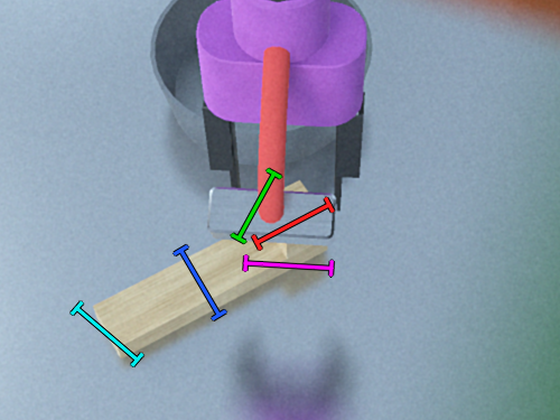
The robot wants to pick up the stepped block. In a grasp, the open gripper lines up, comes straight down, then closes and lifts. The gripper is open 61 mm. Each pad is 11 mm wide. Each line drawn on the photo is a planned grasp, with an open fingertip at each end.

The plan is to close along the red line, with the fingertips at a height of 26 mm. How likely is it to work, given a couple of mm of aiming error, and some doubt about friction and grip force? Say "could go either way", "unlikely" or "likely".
likely
